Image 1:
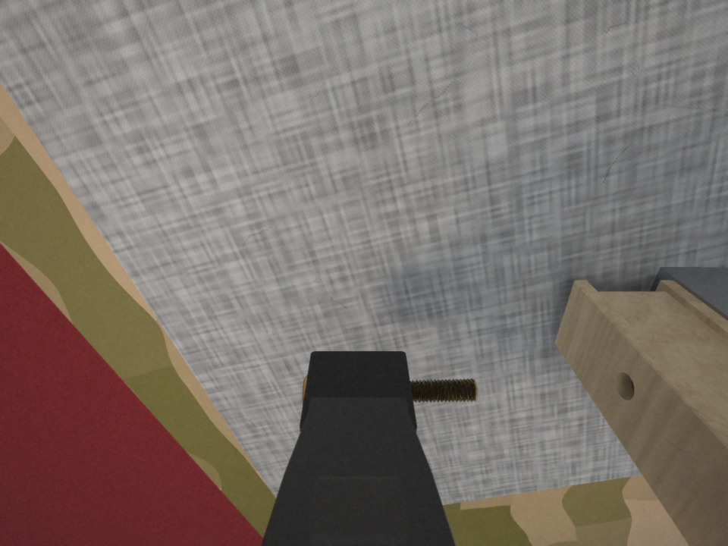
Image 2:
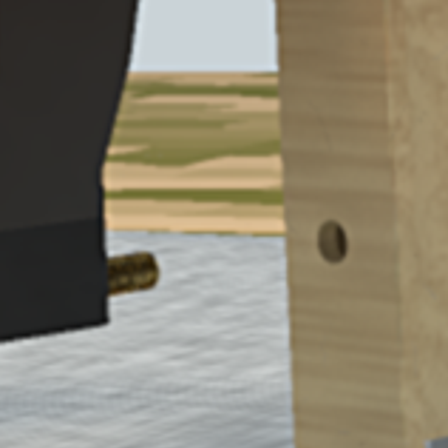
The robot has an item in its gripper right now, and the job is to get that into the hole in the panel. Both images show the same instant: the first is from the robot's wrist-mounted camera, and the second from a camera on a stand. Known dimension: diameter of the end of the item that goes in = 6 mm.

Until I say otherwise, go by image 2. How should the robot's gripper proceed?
Swing the item's back end 2° further from the camera, pivoting on its tip. Shift the item 1.2 mm further from the camera. Then slide it straight in.
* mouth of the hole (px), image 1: (624, 386)
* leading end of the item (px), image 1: (474, 389)
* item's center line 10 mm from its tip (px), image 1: (436, 390)
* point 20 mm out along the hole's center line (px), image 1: (548, 386)
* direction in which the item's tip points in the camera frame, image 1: [1.00, -0.03, -0.03]
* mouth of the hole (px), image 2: (332, 242)
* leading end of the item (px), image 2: (147, 270)
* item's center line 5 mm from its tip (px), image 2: (123, 274)
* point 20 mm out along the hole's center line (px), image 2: (237, 257)
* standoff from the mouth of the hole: 39.1 mm
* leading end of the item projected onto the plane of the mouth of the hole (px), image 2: (337, 240)
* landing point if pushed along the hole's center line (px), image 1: (624, 390)
